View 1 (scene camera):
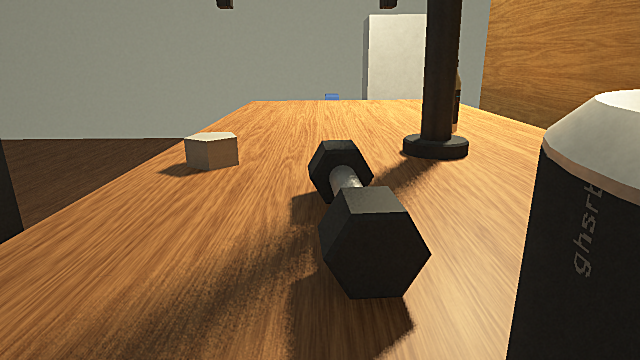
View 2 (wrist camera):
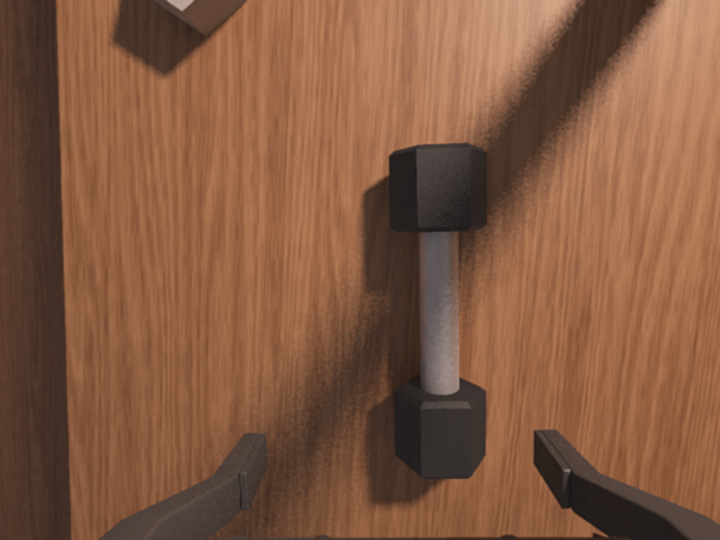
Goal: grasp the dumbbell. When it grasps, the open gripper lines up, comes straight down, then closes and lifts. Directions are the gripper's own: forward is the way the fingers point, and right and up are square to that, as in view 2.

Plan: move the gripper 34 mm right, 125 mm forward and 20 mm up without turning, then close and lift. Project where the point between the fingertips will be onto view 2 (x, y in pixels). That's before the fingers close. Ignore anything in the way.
(444, 312)

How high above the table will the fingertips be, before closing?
32 mm

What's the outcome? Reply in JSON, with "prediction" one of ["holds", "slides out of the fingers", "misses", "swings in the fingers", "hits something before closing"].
{"prediction": "slides out of the fingers"}
